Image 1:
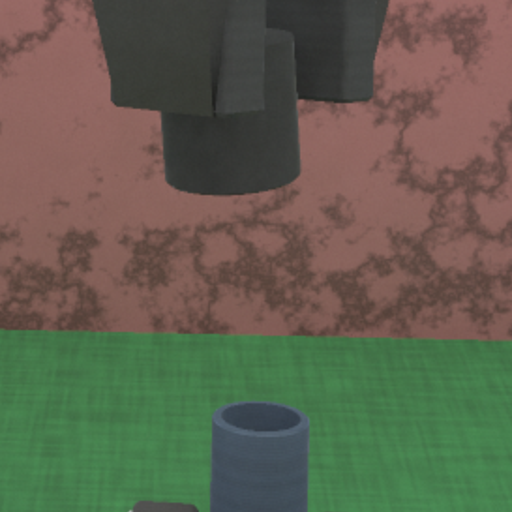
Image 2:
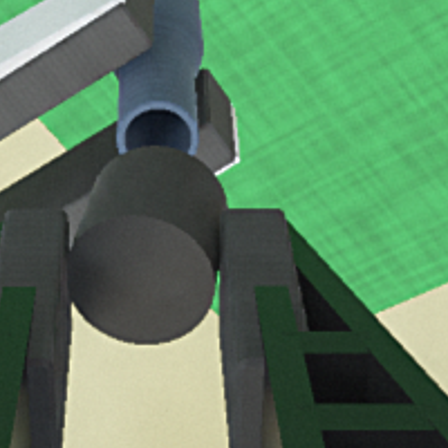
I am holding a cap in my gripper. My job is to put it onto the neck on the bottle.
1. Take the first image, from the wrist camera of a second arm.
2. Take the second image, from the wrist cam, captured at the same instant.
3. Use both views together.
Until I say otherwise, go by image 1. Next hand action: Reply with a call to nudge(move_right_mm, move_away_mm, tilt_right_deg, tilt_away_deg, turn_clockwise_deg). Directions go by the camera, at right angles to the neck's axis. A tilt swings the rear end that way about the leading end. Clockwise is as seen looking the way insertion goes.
nudge(3.7, -2.4, 5, 7, 0)
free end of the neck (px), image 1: [260, 416]
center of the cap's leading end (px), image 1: [232, 176]
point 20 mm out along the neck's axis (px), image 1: [265, 232]
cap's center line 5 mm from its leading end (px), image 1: [230, 132]
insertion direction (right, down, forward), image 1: [-0.02, 1.00, 0.01]
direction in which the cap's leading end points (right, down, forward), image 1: [0.07, 0.99, 0.12]
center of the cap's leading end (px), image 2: [159, 206]
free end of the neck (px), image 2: [157, 139]
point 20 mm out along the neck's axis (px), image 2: [159, 216]
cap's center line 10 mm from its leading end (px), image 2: [146, 253]
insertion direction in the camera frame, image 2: [0.02, -0.45, 0.89]
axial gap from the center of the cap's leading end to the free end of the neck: 26 mm
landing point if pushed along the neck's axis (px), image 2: [157, 107]
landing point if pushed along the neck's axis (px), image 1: [227, 407]
